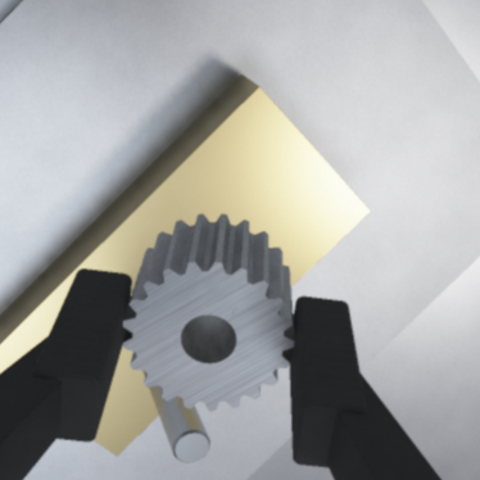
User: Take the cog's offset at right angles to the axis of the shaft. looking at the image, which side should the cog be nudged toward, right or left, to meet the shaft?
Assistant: left
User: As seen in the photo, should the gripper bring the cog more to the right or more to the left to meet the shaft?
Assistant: It should bring it more to the left.
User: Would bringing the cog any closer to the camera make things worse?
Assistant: Yes
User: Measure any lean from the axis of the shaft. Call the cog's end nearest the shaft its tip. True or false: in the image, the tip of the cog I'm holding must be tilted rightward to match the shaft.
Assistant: False
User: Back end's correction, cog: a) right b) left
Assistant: a
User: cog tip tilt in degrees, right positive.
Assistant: 16.7
